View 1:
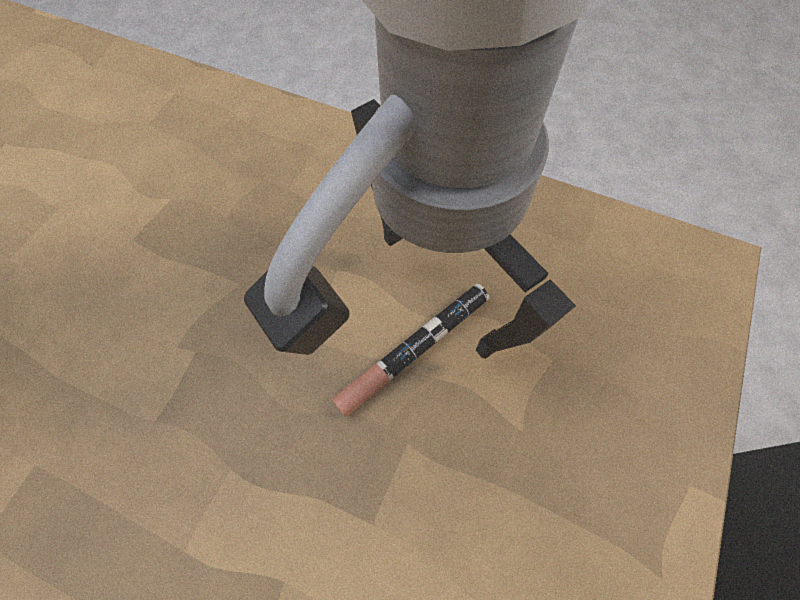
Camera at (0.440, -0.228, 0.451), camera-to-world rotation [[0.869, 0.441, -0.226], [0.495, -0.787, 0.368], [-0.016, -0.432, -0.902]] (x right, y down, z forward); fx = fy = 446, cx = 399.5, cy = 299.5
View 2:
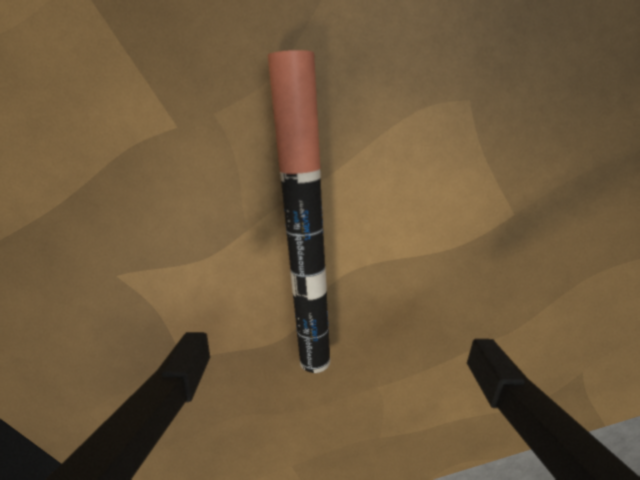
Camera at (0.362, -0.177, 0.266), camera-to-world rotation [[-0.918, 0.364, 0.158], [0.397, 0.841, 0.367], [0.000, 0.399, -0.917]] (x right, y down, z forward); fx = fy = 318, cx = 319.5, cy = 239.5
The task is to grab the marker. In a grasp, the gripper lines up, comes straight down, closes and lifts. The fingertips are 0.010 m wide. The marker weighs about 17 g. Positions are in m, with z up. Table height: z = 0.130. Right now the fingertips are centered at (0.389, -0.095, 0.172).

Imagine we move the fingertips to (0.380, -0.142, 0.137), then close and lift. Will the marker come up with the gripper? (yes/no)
yes
